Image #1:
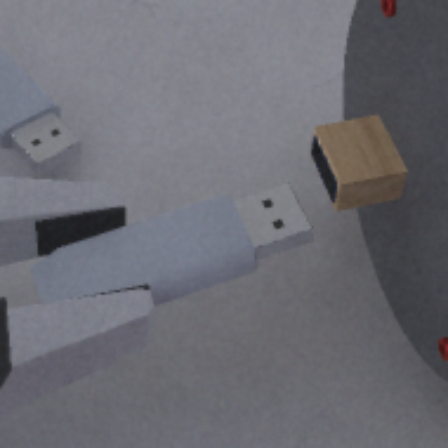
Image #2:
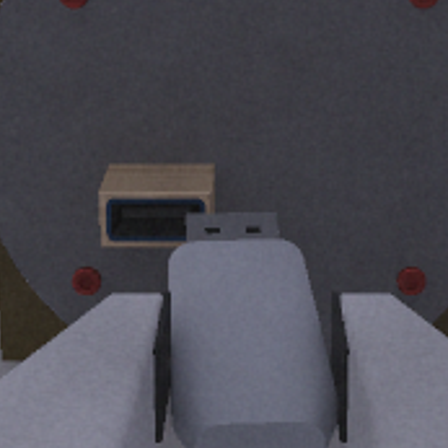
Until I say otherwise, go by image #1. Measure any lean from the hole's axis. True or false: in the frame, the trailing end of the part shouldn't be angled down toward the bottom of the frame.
True
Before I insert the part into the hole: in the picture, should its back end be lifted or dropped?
Lifted
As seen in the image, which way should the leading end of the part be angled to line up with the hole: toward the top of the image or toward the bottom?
bottom
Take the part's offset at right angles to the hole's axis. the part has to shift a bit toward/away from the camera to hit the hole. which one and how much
away, 8 mm
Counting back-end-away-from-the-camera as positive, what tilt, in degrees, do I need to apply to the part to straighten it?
-2 degrees
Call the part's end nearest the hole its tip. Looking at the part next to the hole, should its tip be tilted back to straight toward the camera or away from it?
Its tip should be tilted back away from the camera.
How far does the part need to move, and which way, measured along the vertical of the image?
7 mm toward the top
